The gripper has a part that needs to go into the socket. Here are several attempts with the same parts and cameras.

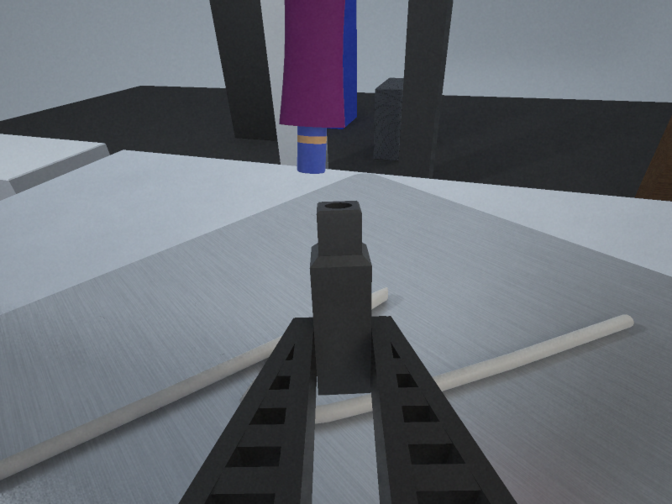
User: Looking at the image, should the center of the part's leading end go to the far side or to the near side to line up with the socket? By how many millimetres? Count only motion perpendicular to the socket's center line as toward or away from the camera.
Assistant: far side, 2.3 mm

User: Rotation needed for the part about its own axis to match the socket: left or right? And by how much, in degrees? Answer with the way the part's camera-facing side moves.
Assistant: right, 1°

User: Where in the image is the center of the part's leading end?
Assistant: (311, 171)

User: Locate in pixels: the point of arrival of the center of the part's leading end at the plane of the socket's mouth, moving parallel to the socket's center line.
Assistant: (313, 210)

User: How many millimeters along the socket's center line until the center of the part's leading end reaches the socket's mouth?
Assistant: 6.1 mm

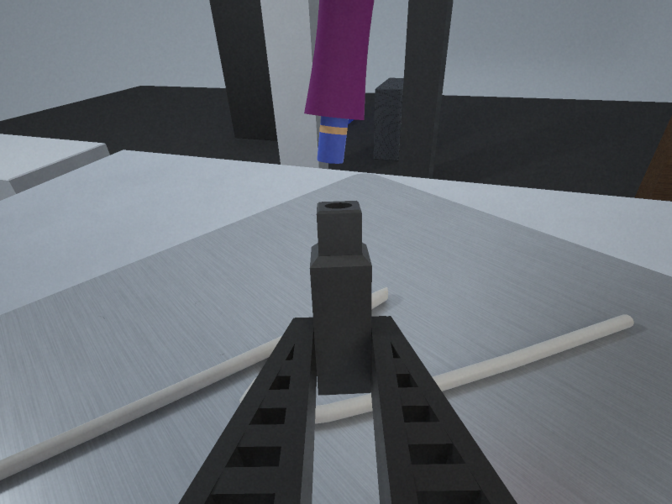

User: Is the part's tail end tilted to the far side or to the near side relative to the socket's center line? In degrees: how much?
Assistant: far side, 1°

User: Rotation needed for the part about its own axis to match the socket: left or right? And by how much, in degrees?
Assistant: left, 19°

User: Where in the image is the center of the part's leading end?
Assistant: (330, 161)

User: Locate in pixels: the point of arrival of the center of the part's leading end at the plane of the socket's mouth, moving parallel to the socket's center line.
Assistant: (331, 205)

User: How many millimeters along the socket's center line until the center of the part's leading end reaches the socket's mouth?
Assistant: 7.0 mm

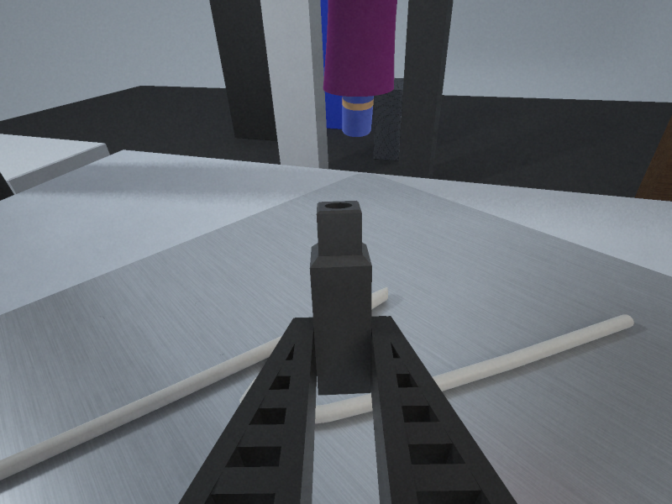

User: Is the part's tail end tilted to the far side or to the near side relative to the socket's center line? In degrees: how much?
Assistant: near side, 30°

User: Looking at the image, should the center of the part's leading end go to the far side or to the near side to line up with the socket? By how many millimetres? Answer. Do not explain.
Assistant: far side, 1.3 mm

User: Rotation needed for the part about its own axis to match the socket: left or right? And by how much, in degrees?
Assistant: 0°

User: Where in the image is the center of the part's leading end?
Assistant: (356, 130)

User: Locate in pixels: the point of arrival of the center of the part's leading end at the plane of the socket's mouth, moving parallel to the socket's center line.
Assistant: (357, 207)

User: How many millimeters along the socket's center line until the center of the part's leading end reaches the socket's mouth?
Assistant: 11.6 mm

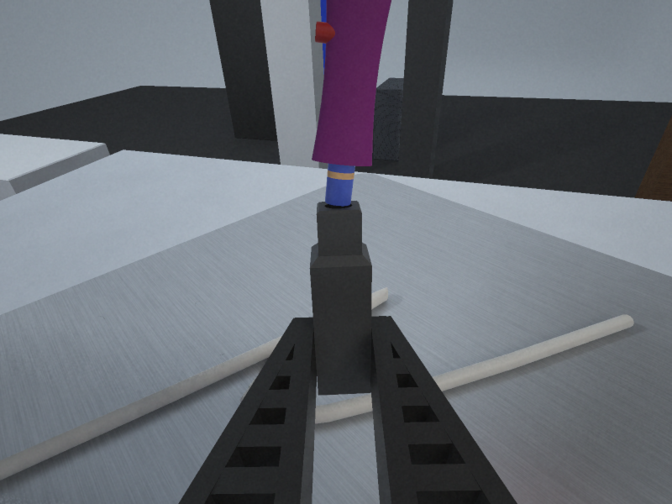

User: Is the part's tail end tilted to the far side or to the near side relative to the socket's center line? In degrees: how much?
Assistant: near side, 1°

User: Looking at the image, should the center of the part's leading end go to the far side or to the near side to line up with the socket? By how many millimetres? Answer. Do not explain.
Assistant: 0.0 mm

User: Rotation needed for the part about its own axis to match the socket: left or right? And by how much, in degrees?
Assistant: 0°

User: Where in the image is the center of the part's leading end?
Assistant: (337, 203)

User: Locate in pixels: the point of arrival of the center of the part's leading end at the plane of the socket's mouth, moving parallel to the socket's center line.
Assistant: (337, 205)

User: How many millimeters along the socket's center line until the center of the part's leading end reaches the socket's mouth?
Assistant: 0.4 mm

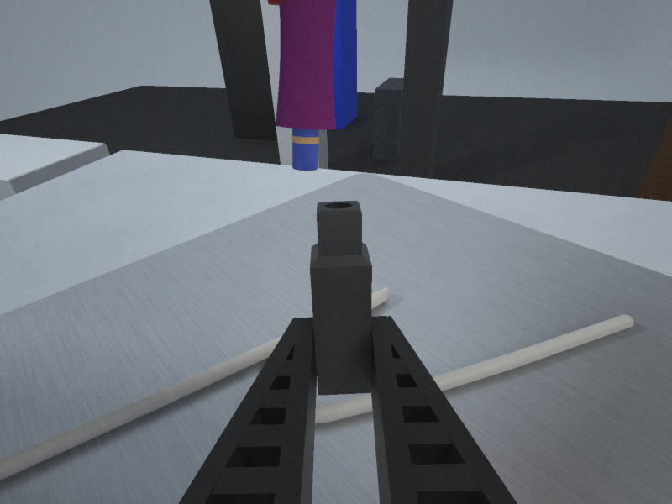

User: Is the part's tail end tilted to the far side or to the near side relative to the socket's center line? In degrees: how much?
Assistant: near side, 3°

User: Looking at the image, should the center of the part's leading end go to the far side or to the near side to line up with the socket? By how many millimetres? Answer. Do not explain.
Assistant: near side, 3.8 mm

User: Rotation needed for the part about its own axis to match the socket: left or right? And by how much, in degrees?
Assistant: 0°

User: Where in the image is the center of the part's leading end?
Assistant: (304, 168)

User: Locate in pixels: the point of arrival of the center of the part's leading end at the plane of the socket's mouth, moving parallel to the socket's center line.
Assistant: (307, 200)

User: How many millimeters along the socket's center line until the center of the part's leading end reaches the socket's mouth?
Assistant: 5.4 mm

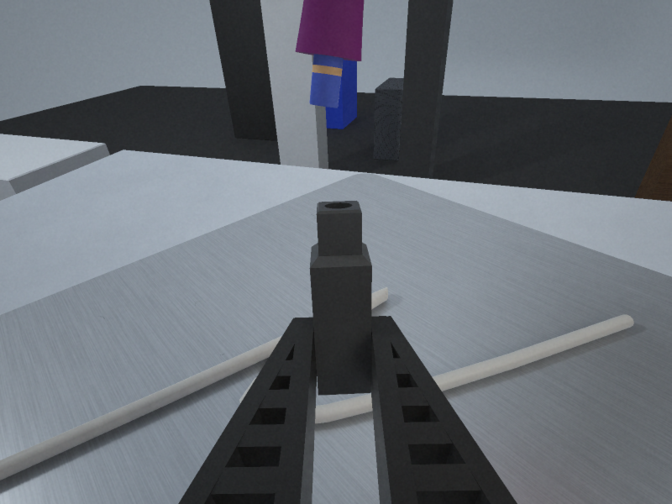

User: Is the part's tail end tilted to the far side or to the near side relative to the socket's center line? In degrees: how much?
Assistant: 0°

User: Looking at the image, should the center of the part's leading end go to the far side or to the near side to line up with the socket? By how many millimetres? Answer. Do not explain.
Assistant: near side, 1.1 mm

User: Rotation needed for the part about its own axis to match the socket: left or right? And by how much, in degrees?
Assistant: left, 1°

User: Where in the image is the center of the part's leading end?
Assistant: (323, 106)

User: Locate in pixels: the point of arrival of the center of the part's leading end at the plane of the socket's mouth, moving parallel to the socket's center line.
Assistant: (327, 203)

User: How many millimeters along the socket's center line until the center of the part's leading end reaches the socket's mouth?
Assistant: 15.0 mm
